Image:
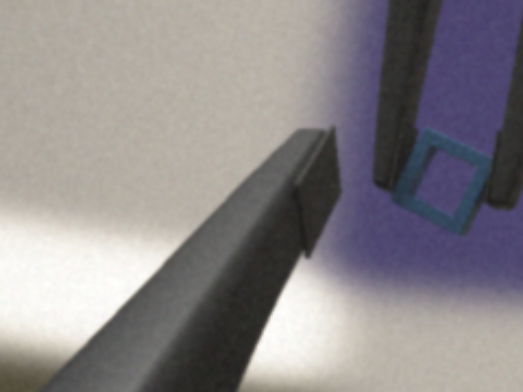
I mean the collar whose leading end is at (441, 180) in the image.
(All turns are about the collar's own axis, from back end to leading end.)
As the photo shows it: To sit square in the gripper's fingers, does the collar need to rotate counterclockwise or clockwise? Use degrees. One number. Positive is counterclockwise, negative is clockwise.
+16.8
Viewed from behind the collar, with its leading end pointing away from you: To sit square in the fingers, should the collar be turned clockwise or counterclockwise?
clockwise
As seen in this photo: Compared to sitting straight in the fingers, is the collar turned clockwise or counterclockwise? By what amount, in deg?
16.8° clockwise
